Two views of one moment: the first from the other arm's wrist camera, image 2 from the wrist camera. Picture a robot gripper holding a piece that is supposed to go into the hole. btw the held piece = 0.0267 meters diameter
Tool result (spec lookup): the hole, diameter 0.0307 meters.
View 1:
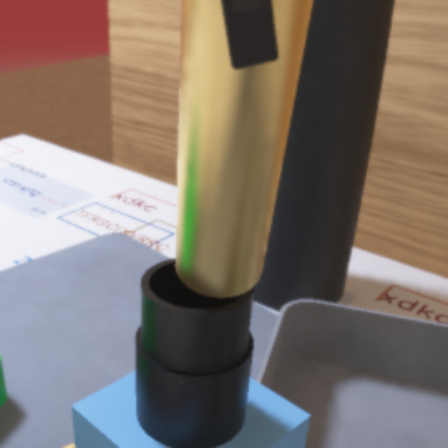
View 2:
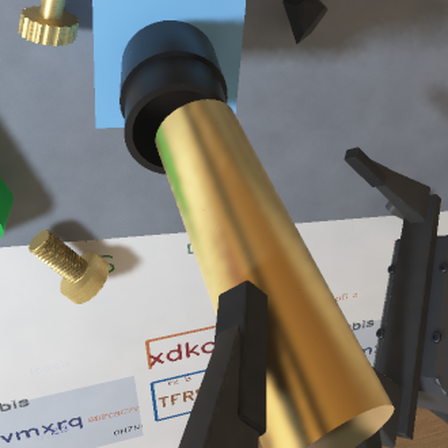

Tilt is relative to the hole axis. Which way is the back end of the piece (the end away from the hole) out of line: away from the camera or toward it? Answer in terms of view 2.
Away from the camera
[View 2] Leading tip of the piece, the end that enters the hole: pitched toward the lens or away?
Toward the lens
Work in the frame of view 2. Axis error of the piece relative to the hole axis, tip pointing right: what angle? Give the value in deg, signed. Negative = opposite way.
-10
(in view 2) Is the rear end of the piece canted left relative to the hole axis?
no
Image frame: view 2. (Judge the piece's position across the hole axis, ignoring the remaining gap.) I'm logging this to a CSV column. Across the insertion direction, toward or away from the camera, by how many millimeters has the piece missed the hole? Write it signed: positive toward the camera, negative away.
3
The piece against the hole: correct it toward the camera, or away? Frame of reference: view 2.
away
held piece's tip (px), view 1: (218, 264)
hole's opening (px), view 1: (197, 282)
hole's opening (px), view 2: (179, 131)
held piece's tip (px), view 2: (196, 131)
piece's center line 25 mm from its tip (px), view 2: (223, 191)
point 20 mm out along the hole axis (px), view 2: (184, 166)
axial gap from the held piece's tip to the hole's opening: 7 mm
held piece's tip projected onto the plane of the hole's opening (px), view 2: (194, 120)
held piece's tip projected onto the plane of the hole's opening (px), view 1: (217, 284)
